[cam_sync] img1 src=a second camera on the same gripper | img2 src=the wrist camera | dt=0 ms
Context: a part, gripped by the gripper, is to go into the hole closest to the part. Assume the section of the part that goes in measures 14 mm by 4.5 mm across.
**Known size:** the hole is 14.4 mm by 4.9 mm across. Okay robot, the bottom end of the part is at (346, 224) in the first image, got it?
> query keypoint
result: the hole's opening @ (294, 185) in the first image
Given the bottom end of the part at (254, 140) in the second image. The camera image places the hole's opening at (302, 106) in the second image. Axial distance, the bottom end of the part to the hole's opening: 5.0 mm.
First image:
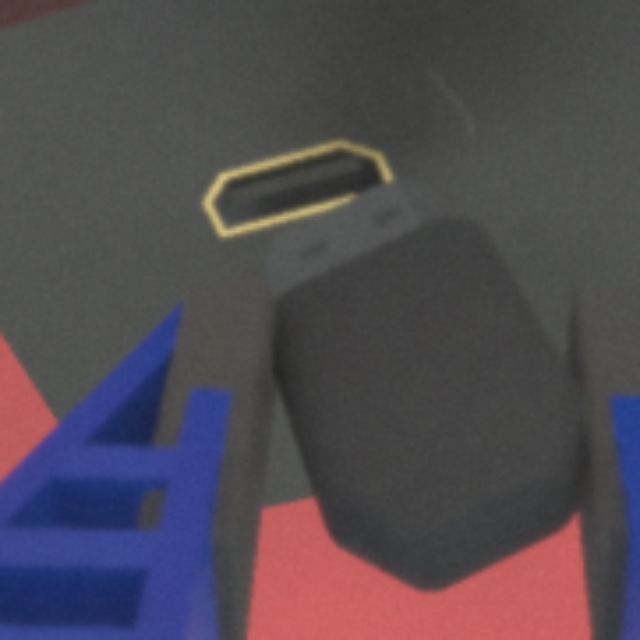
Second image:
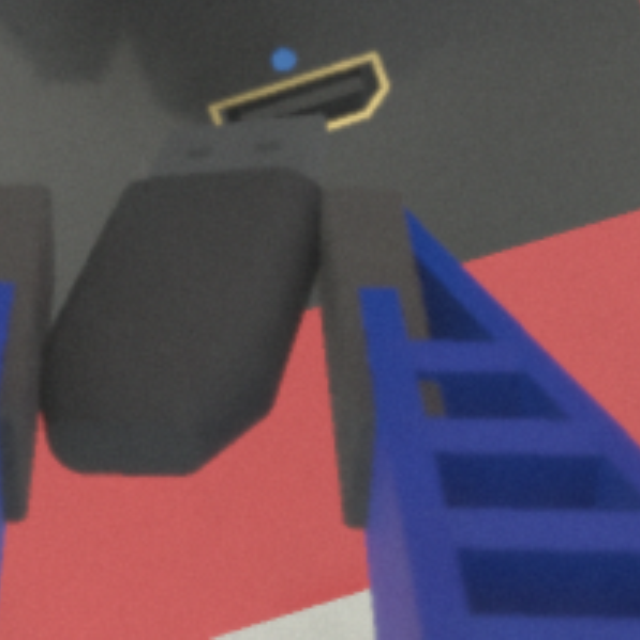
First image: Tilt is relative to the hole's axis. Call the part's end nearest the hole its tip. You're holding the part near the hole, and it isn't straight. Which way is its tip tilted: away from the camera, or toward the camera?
away
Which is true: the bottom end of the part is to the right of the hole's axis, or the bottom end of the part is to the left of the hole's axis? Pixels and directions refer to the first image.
Right
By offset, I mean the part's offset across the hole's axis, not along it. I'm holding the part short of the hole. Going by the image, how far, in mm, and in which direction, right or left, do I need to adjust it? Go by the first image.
4.5 mm, left
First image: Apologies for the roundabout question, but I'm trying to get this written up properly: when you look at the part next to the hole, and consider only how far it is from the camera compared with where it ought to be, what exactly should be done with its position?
Move it farther from the camera
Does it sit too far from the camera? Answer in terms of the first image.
No.
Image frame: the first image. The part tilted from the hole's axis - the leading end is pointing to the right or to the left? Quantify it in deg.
Left, 17.6°
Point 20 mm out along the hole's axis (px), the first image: (266, 363)
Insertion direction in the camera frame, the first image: [0.06, -0.50, 0.87]
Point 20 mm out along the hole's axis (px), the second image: (328, 243)
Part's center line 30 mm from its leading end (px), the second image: (142, 401)
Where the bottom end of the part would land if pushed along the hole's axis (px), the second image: (250, 110)
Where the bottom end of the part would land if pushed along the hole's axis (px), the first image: (351, 184)
